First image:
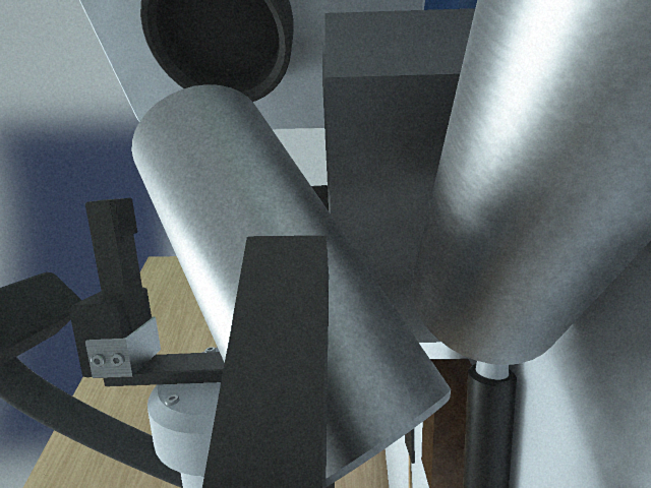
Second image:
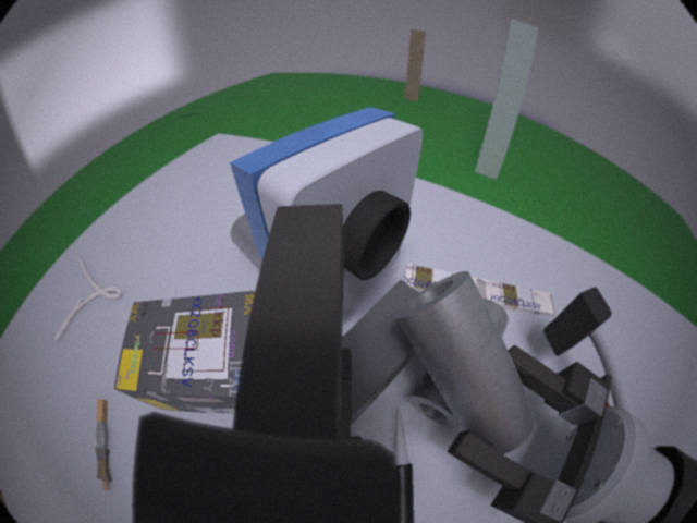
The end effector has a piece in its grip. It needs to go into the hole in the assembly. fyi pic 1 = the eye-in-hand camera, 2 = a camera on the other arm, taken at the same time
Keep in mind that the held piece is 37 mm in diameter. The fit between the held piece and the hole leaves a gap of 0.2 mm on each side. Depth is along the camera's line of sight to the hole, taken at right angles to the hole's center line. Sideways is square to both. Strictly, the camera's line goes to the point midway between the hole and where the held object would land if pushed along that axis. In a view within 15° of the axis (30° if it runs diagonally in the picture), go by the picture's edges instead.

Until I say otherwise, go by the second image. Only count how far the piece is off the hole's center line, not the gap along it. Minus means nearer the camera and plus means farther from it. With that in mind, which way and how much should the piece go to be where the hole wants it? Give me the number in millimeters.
+9.8 mm
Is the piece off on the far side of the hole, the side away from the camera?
No
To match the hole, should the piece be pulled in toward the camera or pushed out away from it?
Pushed out
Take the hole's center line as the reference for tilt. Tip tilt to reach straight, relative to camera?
18° away from the camera.
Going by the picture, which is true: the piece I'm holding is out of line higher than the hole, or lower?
lower
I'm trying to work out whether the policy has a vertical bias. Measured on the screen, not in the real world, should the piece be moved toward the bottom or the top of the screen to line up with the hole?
Top
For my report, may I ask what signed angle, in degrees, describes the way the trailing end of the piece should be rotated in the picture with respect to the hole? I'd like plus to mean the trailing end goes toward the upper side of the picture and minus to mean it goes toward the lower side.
+26°
